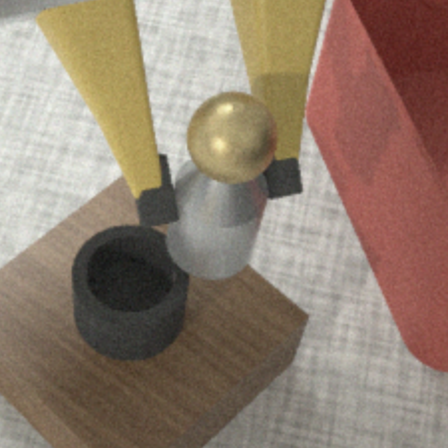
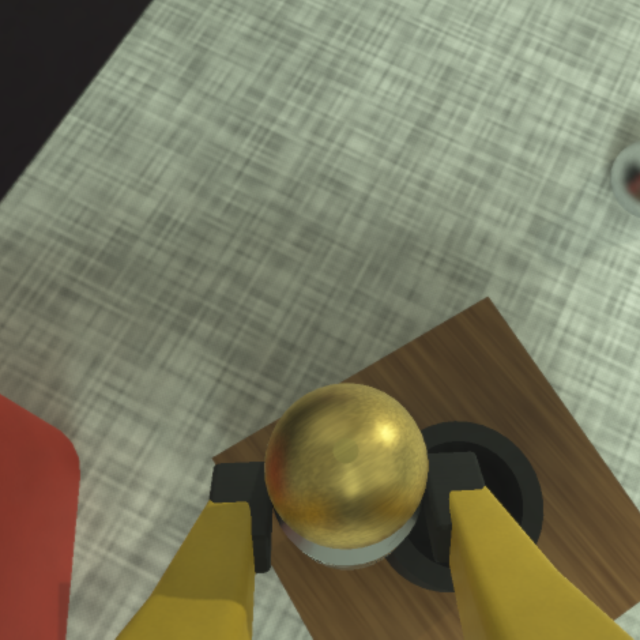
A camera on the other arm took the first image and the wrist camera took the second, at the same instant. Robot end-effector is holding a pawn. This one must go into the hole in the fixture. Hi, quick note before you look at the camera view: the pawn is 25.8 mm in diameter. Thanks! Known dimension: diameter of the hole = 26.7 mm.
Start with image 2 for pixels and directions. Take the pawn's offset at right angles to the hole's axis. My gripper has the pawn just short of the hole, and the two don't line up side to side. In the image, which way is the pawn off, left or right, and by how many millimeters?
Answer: Left, 24 mm
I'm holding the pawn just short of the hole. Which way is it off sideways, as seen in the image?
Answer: Left.
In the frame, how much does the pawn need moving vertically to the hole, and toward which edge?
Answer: 1 mm, toward the top edge
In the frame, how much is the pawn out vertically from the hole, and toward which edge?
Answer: 1 mm, toward the bottom edge
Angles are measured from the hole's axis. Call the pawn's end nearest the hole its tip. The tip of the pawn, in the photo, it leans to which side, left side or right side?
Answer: right
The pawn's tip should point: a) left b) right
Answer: a
